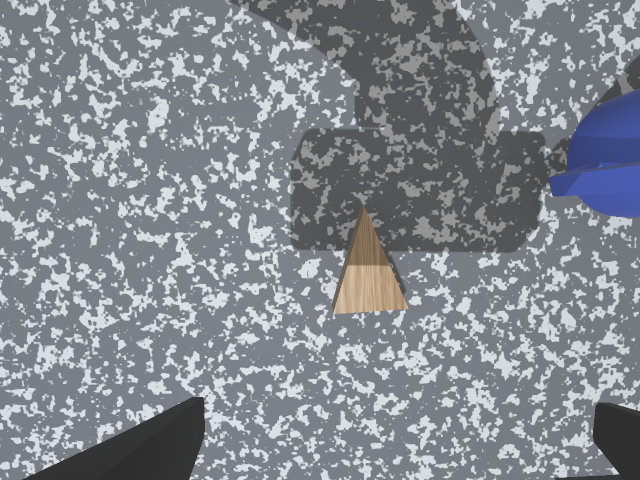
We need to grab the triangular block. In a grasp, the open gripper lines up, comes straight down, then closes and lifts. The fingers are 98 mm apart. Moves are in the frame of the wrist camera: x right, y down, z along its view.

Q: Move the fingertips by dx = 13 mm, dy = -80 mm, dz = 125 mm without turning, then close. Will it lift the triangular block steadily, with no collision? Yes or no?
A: No

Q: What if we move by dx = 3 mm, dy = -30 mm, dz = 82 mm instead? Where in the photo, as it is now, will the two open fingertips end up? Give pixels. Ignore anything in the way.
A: (269, 267) and (461, 270)

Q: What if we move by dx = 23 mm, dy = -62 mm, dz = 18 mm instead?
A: (299, 180) and (616, 185)

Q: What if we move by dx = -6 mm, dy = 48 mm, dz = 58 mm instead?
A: (239, 451) and (464, 454)

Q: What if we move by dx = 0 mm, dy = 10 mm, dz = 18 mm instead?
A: (226, 416) and (544, 421)
